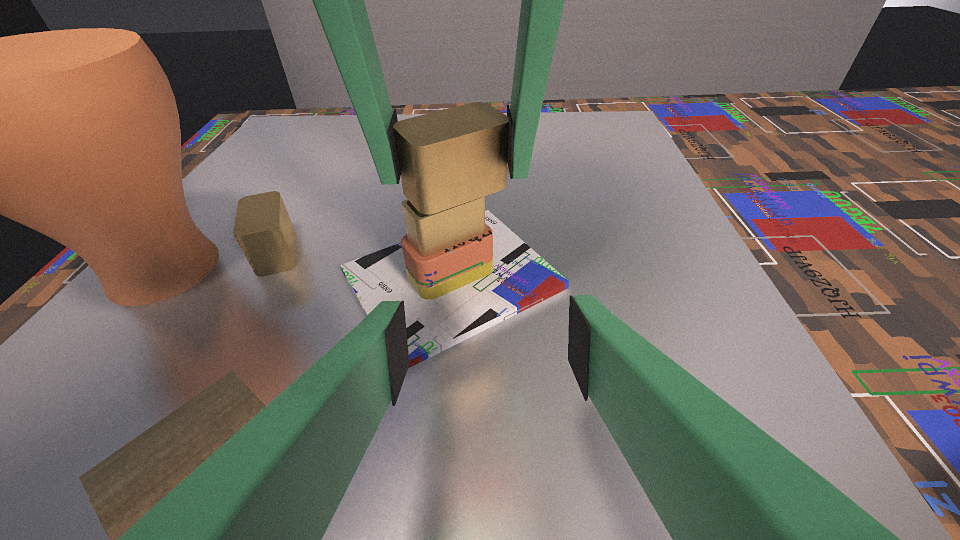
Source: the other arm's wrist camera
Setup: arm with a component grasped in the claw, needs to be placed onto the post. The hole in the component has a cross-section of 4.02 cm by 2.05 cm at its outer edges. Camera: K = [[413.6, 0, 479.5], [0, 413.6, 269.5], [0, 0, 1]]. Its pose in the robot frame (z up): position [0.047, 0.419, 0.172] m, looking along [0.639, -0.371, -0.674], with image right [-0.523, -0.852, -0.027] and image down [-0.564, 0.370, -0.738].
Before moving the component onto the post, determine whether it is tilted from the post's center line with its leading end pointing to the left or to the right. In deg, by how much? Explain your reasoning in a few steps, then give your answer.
Leading end at [455, 188]
30 mm back along its center line: [452, 126]
If it were straight, that would be at [450, 125]
The difference has a component of 1.5 px to the right
At about 2.43 px/mm, that's 1.5 / 2.43 = 0.6 mm
Its tail end leans asin(0.6 / 30) = 1° that way, so its leading end points to the left
=> 1° left
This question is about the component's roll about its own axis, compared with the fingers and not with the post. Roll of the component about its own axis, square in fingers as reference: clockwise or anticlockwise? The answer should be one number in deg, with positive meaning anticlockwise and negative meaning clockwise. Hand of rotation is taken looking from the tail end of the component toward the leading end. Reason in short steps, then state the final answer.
Across its leading end, its midline runs from [411, 203] to [496, 175]
Square in the fingers, that would run from [406, 189] to [504, 187]
So it's rolled about 29° anticlockwise
=> 29
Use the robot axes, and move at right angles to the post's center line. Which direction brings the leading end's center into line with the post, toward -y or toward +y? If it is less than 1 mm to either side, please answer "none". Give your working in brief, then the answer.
Move to the right ≈ -6.3 mm, along [-0.43, -0.90, 0.00]
Move away from the viewer ≈ 14.4 mm, along [0.90, -0.43, 0.00]
y: -6.3 × -0.9 + 14.4 × -0.43 = -0.5 mm
=> none
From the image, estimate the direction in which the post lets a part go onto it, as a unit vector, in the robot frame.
[0.00, 0.00, -1.00]
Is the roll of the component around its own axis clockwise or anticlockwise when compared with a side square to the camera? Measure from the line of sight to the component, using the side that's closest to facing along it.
anticlockwise
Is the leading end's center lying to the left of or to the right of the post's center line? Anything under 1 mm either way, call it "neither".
right
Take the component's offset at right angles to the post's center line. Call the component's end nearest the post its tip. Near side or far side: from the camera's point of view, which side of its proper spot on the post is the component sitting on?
Near side
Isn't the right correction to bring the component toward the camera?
No
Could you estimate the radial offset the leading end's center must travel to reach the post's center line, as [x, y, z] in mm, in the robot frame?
[15.7, -0.6, 0.0]
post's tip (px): [443, 198]
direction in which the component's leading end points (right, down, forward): [0.00, 0.72, 0.69]
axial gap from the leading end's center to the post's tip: 14.0 mm
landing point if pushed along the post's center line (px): [457, 213]
